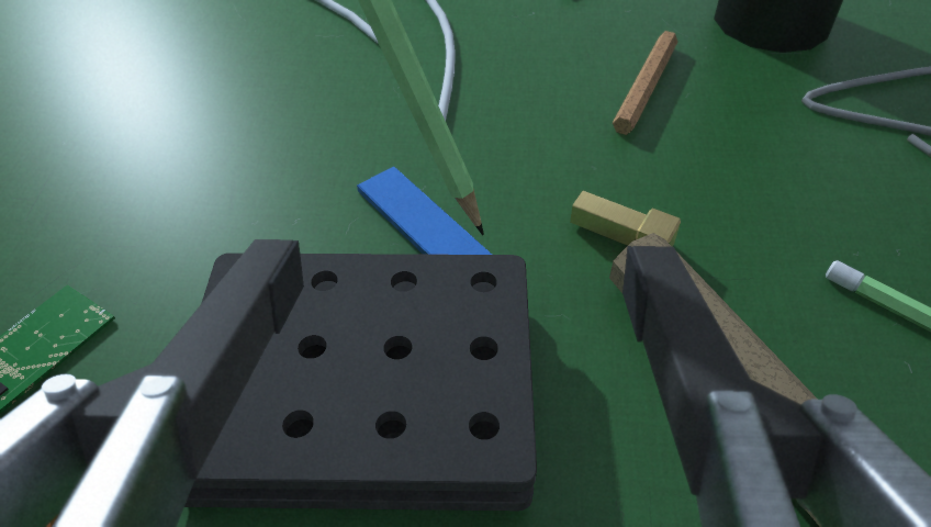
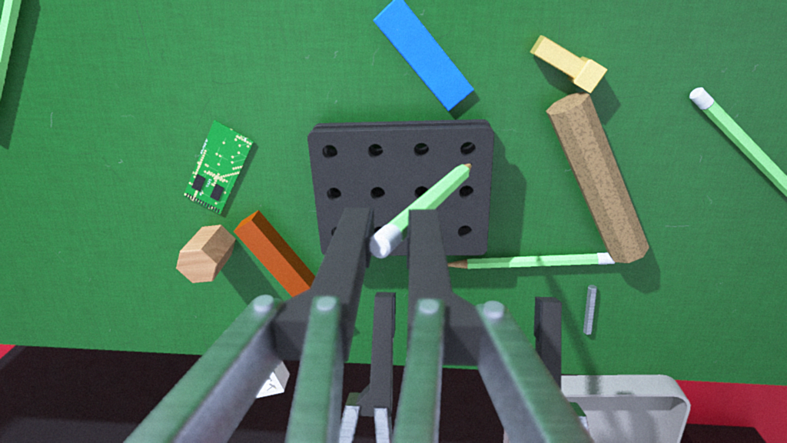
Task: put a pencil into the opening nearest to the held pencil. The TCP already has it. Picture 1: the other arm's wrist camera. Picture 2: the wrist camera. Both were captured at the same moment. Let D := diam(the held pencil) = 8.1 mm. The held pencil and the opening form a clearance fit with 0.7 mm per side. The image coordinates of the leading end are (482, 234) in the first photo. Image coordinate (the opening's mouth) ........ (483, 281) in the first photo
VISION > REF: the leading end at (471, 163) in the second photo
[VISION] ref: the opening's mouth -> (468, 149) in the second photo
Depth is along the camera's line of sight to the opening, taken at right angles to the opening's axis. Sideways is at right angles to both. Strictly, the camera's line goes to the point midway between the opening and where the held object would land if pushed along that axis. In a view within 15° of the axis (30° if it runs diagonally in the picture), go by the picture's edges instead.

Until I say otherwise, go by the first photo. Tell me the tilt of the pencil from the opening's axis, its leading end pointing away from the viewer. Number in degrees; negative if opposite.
-6

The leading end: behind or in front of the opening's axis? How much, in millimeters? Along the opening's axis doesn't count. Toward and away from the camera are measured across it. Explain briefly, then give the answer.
The first photo: leading end at (482, 234), opening at (483, 281)
The second photo: leading end at (471, 163), opening at (468, 149)
Let g be the gap along the axis, d the offset away from the first photo's camera, and s the offset to the right in the first photo
s ≈ -0.6 mm
In the first photo it looks 15.6 mm out along the axis: 0.64 g + 0.77 d = 15.6
In the second photo it looks 8.3 mm out along the axis: 0.32 g - 0.89 d + 0.32 s = 8.3
Solving: g = 25.0 mm, d = -0.5 mm
Final answer: 0.5 mm in front

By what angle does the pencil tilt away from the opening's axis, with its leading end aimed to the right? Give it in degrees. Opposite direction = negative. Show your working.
Leading end at (482, 234)
50 mm back along its center line: (424, 108)
If it were straight, that would be at (485, 110)
The difference has a component of 61.4 px to the left
At about 3.55 px/mm, that's 61.4 / 3.55 = 17.3 mm
Its rear end leans asin(17.3 / 50) = 20° that way, so its leading end points to the right
Final answer: 20
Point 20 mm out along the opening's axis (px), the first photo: (484, 243)
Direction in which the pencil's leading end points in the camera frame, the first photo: [0.35, 0.69, 0.63]
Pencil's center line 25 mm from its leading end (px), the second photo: (459, 174)
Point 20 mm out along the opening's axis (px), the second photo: (471, 160)
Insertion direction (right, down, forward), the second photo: [0.05, -0.44, 0.89]
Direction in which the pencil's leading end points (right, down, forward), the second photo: [0.39, -0.33, 0.86]
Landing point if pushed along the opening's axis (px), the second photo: (467, 150)
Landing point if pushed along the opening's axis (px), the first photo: (481, 283)

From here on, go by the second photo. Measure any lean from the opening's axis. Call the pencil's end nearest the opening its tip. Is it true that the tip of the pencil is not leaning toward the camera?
Yes

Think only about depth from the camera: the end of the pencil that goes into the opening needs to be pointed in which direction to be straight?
Toward the camera
